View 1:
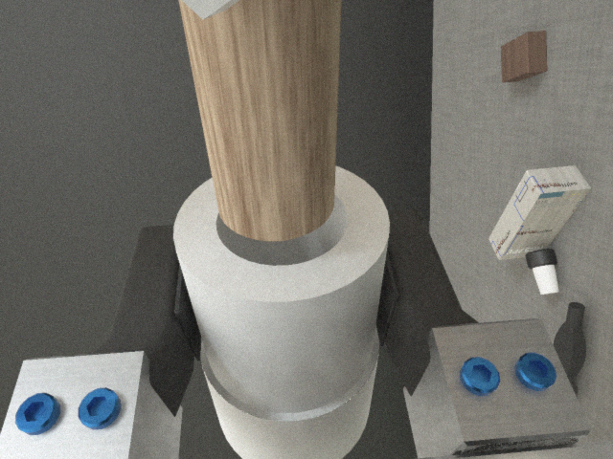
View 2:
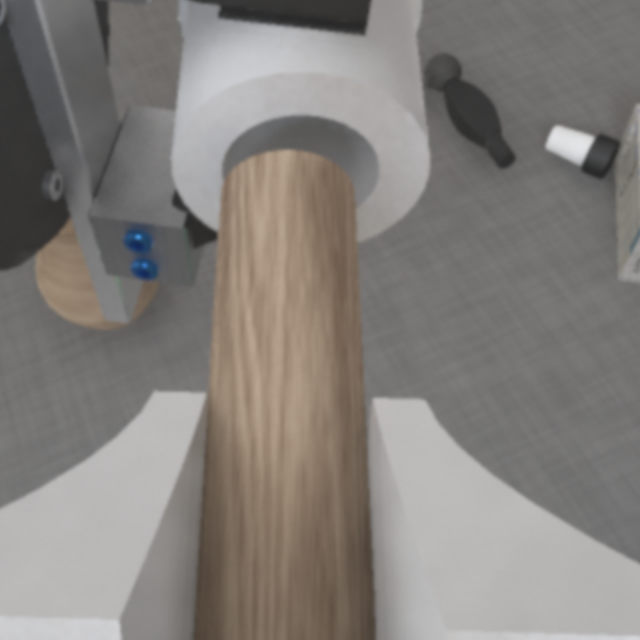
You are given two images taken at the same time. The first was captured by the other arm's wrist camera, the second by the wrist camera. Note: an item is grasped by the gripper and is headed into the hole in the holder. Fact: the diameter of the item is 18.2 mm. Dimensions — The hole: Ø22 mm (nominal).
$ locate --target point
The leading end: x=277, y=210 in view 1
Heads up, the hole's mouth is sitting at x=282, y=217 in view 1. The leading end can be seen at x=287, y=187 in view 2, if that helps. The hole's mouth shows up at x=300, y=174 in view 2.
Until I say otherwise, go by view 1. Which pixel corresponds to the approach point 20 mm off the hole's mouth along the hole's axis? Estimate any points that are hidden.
x=274, y=108
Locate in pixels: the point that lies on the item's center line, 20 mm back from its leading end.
x=268, y=94
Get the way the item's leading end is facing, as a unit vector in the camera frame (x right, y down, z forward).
[0.01, 0.74, 0.68]
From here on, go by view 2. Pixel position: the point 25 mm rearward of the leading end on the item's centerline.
x=286, y=343
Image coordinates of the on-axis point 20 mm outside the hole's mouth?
x=300, y=292
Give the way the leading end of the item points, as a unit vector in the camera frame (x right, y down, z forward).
[0.01, -0.86, 0.52]
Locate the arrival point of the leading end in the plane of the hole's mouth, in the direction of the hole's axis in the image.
x=288, y=170
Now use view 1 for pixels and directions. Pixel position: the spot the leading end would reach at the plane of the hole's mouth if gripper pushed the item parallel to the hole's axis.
x=278, y=224
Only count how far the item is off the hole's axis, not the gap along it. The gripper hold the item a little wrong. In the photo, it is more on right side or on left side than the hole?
Left side
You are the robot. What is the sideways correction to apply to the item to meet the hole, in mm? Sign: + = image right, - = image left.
+1 mm
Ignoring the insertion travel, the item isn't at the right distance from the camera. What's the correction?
Move it farther from the camera.
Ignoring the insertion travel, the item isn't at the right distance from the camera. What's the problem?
It's too close to the camera.
